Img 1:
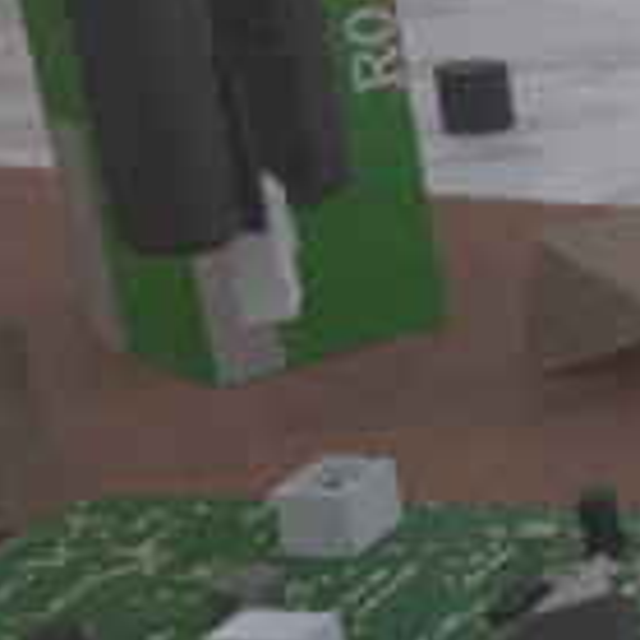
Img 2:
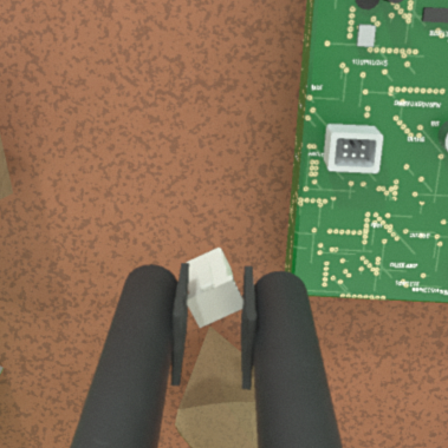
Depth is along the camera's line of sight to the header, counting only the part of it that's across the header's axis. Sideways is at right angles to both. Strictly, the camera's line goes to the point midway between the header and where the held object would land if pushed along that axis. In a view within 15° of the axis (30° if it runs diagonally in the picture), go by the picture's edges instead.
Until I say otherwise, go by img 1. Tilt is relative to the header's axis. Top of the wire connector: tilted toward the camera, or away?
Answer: Toward
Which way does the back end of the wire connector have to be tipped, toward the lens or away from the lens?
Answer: Away from the lens
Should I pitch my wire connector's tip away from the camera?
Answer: No.
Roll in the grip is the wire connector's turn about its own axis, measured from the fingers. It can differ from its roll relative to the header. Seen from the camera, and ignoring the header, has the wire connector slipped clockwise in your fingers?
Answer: No
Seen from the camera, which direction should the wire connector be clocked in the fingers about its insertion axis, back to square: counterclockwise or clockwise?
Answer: clockwise
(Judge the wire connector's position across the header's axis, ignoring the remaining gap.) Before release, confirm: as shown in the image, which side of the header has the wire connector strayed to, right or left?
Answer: Left
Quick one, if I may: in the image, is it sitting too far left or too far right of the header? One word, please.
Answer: left
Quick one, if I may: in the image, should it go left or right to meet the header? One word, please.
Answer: right
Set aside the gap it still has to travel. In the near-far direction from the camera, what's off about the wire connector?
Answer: It's too far from the camera.
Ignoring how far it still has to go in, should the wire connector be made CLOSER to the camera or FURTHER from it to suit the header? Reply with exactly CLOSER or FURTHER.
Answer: CLOSER
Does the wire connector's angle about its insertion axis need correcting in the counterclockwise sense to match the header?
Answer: No.
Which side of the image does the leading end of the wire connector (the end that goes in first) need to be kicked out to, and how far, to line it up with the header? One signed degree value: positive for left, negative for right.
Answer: 4°
